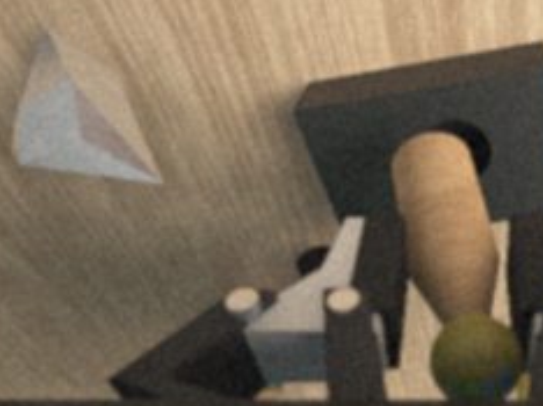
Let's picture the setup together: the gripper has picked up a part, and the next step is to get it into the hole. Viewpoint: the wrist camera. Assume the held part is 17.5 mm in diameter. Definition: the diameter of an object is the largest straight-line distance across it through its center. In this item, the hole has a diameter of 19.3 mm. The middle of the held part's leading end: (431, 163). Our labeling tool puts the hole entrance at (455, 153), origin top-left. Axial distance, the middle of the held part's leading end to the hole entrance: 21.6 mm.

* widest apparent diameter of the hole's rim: 72 px
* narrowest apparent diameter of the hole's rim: 64 px
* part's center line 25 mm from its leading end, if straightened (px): (426, 233)
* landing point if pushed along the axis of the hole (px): (434, 119)

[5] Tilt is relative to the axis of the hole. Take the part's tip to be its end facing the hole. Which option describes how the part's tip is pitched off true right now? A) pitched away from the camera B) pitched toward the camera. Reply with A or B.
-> B

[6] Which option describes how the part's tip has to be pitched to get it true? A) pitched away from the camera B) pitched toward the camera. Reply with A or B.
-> A

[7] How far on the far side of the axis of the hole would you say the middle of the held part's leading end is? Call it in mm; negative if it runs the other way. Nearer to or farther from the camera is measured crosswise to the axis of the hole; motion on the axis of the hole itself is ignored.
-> -9.4

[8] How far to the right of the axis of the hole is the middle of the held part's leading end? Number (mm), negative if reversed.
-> -5.9

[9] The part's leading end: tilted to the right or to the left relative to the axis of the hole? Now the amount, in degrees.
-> left, 11.0°

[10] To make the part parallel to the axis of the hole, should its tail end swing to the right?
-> no
